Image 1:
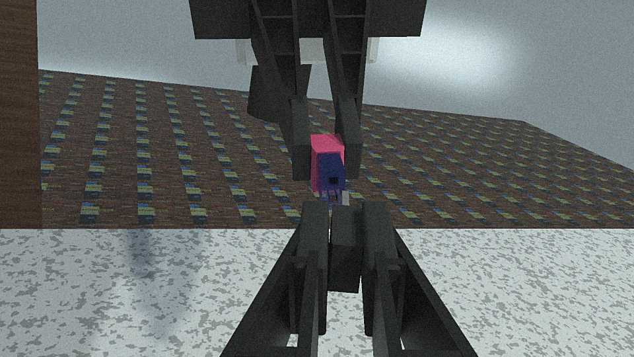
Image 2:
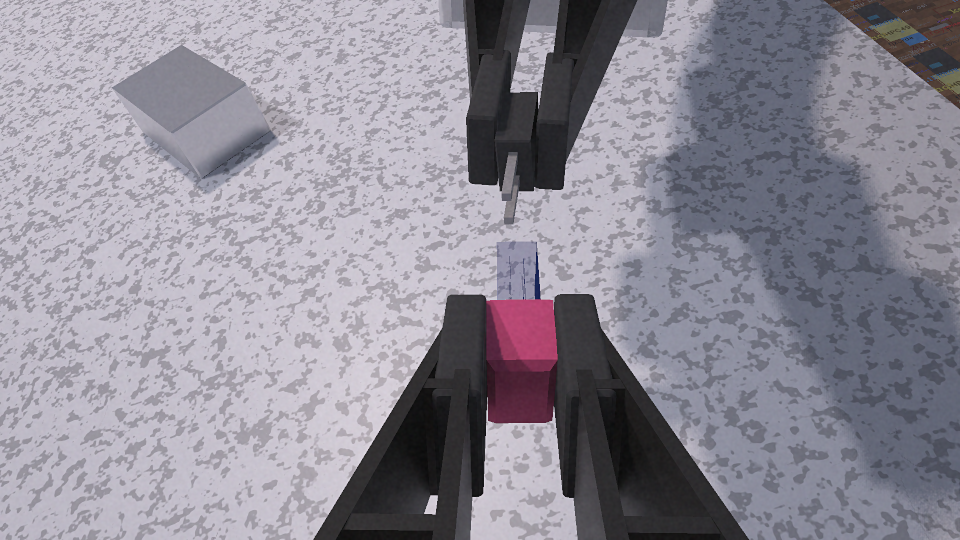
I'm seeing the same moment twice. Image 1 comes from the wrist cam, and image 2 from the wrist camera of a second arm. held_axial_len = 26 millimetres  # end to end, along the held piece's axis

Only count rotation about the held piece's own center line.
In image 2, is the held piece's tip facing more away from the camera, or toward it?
toward

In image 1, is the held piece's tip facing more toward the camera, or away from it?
away
